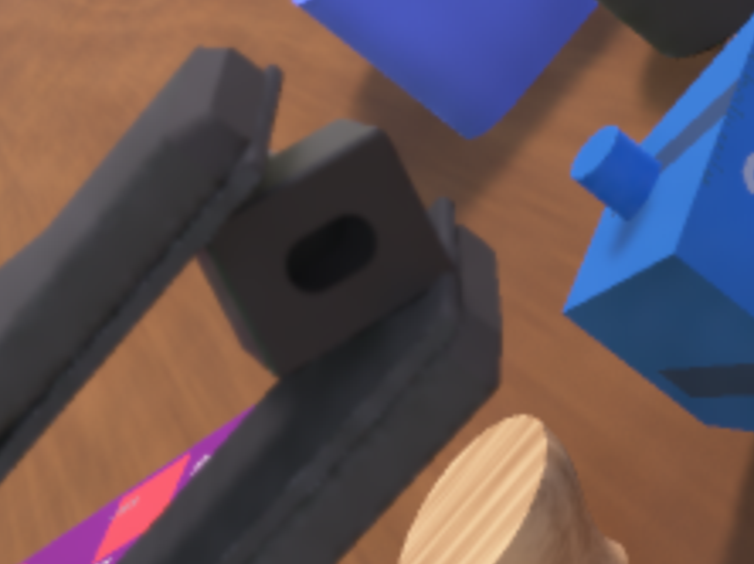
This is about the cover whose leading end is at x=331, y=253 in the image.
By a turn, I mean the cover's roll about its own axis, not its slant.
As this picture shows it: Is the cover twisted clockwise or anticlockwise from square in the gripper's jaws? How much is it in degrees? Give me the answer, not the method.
24° clockwise
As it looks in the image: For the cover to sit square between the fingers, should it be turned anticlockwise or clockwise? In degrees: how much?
24° anticlockwise
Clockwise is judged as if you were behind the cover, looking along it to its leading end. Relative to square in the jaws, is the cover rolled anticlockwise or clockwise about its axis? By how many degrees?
24° anticlockwise
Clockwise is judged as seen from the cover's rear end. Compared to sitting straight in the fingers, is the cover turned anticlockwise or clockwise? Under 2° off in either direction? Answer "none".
anticlockwise
